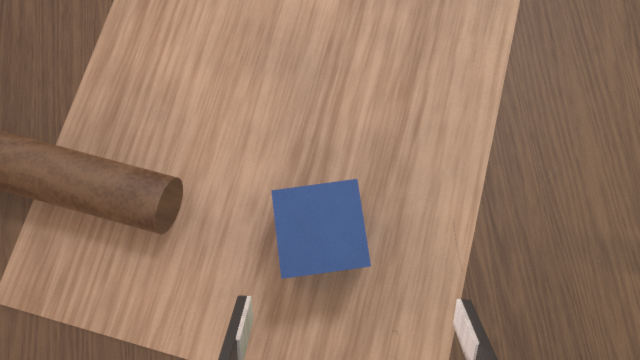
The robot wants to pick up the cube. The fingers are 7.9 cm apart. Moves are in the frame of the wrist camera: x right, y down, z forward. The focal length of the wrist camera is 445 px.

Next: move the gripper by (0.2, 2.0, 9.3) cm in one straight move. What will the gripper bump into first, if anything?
The table

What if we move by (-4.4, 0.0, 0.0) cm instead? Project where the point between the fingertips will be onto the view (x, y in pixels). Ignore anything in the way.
(239, 309)
